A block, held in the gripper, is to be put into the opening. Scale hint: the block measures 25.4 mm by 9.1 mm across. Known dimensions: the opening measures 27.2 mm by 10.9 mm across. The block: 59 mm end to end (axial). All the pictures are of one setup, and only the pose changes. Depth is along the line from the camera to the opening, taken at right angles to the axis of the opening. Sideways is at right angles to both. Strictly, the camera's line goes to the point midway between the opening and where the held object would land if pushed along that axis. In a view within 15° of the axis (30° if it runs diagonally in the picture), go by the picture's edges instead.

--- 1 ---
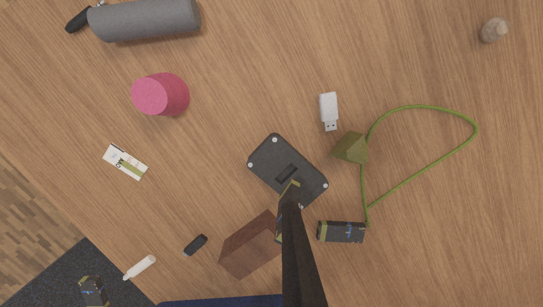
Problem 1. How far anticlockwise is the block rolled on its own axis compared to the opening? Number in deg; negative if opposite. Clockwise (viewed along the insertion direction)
15
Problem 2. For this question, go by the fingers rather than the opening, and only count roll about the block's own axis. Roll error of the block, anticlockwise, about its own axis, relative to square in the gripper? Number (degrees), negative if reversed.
-29
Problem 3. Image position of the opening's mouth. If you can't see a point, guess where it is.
(286, 174)

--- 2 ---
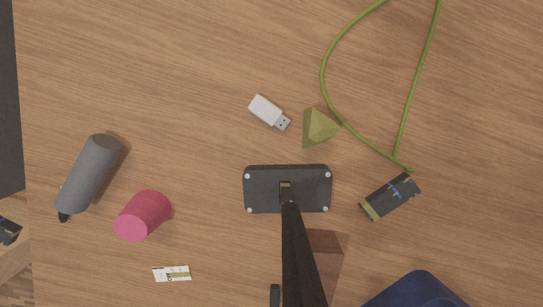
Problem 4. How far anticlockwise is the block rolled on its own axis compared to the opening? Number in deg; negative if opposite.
0
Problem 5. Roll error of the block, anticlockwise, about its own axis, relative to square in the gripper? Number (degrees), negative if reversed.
0
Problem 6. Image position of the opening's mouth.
(284, 193)

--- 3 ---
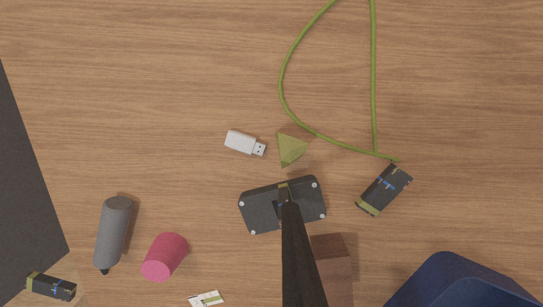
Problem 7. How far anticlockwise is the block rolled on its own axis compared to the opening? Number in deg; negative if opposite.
1
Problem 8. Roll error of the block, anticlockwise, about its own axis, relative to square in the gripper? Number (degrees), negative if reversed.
16
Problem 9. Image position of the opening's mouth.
(280, 210)

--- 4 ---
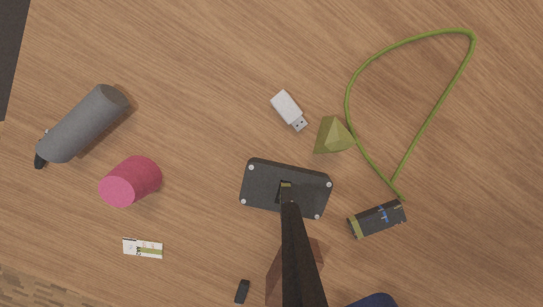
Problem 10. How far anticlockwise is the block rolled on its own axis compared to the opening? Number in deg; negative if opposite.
12
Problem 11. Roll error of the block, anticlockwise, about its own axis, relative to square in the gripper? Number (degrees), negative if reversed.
-3
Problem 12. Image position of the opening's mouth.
(282, 192)

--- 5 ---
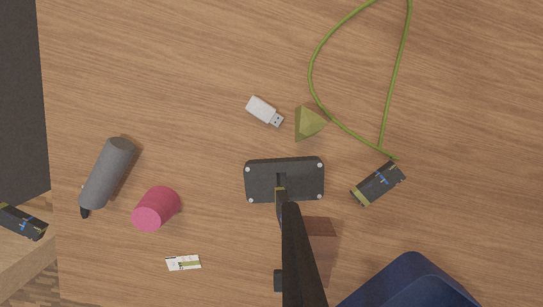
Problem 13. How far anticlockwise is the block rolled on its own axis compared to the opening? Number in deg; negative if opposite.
-2
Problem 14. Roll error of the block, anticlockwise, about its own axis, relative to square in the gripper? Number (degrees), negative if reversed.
0
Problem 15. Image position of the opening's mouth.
(281, 183)

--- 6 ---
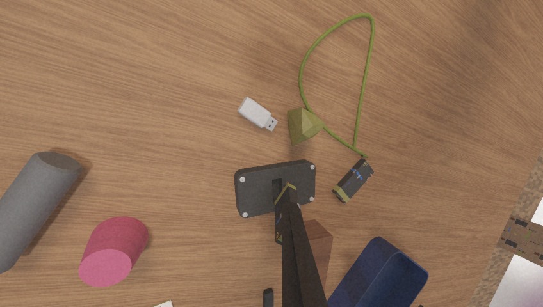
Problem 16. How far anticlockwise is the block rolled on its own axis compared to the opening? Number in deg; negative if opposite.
-31
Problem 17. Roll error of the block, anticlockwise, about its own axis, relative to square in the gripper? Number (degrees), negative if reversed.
-31
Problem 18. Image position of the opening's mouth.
(277, 190)
